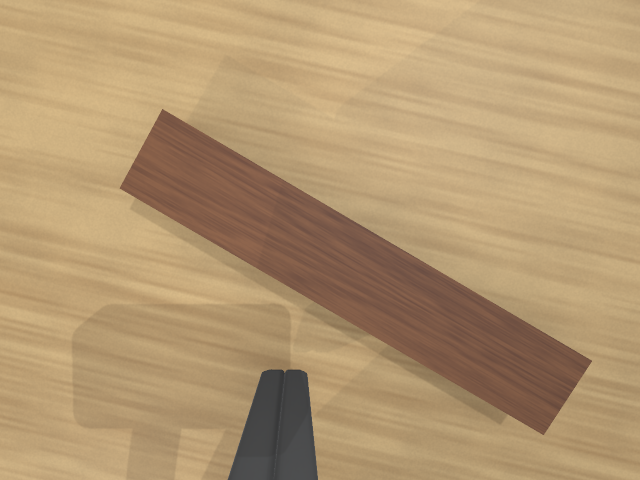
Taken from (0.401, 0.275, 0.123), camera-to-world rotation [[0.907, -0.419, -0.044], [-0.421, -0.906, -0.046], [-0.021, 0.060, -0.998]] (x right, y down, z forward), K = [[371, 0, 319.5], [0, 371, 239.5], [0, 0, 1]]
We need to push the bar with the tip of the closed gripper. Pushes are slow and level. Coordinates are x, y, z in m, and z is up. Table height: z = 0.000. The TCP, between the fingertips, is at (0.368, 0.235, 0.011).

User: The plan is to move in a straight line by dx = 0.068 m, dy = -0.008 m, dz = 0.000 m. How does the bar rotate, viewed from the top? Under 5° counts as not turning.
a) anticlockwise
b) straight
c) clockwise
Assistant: a
